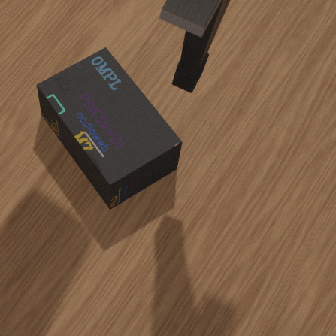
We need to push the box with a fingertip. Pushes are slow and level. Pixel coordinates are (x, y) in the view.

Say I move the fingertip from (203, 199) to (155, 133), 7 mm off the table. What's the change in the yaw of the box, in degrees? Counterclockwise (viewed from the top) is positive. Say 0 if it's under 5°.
22
